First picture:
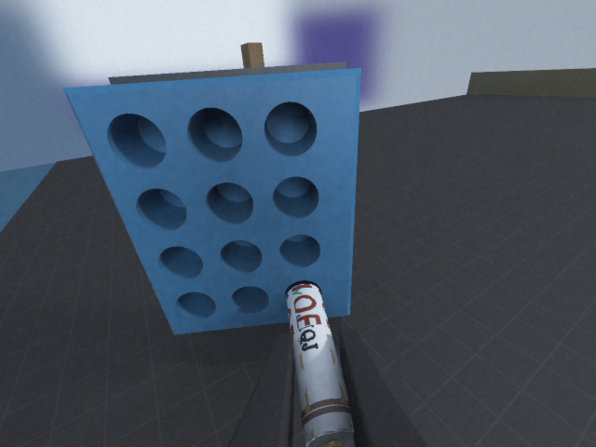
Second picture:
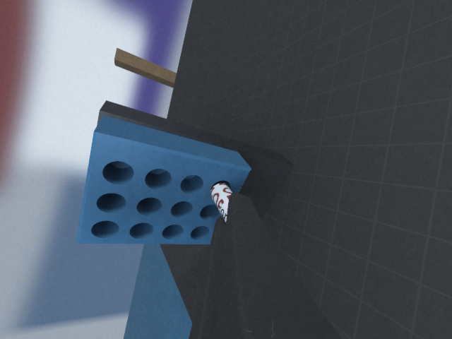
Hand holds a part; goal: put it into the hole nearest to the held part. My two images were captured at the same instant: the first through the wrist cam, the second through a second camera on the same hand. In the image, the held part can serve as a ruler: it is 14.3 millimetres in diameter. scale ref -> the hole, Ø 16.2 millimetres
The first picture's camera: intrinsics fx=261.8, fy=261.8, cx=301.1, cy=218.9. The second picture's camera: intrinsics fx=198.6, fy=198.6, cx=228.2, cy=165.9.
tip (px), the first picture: (303, 295)
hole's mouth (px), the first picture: (303, 294)
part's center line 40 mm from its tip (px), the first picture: (324, 400)
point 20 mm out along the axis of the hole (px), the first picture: (308, 334)
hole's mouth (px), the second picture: (220, 189)
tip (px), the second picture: (219, 191)
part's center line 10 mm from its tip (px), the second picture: (224, 199)
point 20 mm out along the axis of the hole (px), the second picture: (229, 207)
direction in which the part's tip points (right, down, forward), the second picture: [-0.40, -0.46, 0.79]
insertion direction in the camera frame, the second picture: [-0.33, -0.50, 0.80]
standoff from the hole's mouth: 2 mm
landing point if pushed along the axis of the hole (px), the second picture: (218, 189)
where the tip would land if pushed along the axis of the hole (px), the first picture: (302, 291)

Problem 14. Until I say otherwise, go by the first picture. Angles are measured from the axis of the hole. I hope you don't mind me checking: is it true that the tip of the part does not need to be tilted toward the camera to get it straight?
Yes

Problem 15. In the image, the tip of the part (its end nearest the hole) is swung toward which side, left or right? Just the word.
left

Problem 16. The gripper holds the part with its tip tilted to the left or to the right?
The tip is tilted to the left.

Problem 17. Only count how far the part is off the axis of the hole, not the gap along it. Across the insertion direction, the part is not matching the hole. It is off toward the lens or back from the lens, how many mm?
Toward the lens, 2 mm.

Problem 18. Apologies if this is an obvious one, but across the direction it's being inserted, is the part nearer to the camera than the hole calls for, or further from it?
nearer
